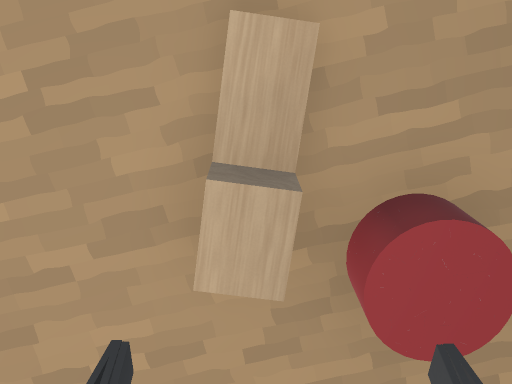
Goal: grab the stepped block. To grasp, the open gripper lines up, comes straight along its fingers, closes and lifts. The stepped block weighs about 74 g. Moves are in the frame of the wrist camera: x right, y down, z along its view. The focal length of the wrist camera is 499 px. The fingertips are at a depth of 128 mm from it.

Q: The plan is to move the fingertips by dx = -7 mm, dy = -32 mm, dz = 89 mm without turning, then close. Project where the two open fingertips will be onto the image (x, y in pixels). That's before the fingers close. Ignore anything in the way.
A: (167, 214) and (344, 216)

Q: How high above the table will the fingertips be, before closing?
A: 37 mm

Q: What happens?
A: It's held firmly, and lifts cleanly.

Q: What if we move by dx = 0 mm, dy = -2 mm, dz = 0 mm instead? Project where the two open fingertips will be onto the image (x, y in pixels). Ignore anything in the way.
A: (131, 347) and (431, 350)

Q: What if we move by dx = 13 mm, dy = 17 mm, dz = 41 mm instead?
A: (200, 367) and (427, 369)

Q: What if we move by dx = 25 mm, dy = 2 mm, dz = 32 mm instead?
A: (236, 328) and (476, 330)

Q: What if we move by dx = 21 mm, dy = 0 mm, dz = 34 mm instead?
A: (223, 321) and (458, 323)
